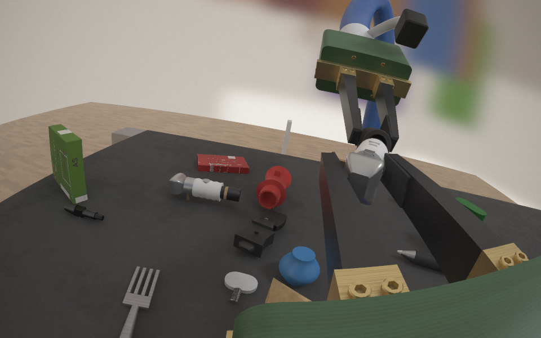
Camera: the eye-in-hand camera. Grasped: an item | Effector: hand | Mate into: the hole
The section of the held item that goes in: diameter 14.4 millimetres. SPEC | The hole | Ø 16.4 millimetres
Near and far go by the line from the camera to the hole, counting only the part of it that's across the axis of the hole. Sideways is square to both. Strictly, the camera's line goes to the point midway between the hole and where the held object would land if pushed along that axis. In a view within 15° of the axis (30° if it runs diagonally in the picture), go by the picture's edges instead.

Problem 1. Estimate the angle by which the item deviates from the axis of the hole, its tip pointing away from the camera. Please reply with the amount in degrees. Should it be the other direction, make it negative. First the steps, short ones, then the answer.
Tip at [375, 147]
50 mm back along its center line: [366, 166]
If it were straight, that would be at [398, 160]
The difference has a component of 23.3 px towards the camera
At about 1.61 px/mm, that's 23.3 / 1.61 = 14.5 mm
Its tail end leans asin(14.5 / 50) = 17° that way, so its tip points away from the camera
So: 17

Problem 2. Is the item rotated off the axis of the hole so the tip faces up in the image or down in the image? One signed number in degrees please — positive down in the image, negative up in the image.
-13

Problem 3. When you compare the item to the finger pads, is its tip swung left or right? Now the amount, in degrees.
right, 27°

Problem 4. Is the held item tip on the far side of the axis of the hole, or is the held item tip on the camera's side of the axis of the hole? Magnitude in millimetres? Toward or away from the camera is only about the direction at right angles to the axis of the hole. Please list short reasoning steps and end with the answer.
Tip at [375, 147], hole at [376, 144]
Gap along the axis ≈ 9.1 mm
Pushed straight in, it lands at [372, 145]
Its miss has a component of 3.5 px towards the camera
Scale that way ≈ 1.2 px/mm
Offset = 3.5 / 1.2 = 2.9 mm
So: camera's side, 2.9 mm
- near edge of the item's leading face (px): [368, 142]
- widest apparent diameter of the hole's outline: 21 px
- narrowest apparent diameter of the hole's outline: 19 px
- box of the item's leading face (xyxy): [367, 138, 384, 156]
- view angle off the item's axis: 14°
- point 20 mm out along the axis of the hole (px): [384, 148]
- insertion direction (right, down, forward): [0.13, -0.22, 0.97]
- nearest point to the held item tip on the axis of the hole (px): [380, 146]
